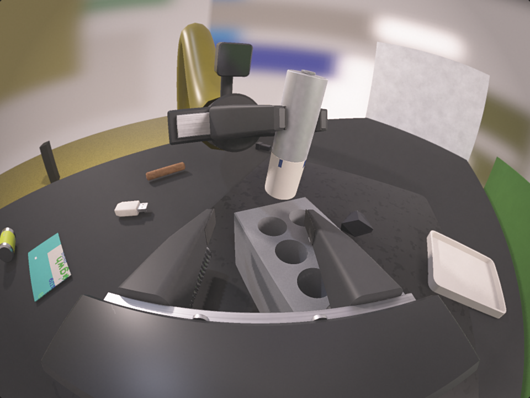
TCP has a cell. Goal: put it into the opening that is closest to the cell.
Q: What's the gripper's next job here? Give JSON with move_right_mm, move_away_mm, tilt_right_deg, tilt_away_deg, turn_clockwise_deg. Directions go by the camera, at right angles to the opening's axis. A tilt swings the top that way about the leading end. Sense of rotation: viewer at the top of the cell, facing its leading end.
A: {"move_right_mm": -2.0, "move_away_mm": -3.3, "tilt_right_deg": -5, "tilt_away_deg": 6, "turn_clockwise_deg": 0}

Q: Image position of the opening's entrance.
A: [272, 225]

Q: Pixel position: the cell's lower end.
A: [280, 189]

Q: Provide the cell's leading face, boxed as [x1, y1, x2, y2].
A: [264, 180, 295, 200]

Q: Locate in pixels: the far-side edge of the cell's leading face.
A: [281, 180]

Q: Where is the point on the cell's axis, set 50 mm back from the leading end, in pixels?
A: [301, 104]

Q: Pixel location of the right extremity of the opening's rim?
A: [287, 227]

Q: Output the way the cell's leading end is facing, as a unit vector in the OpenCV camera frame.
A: [-0.15, 0.75, 0.64]

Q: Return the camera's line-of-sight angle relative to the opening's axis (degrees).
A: 50°

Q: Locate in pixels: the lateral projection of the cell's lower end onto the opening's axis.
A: [276, 192]

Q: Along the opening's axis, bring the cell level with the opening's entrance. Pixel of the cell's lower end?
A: [275, 223]

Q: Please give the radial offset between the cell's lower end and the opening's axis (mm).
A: 3.9 mm
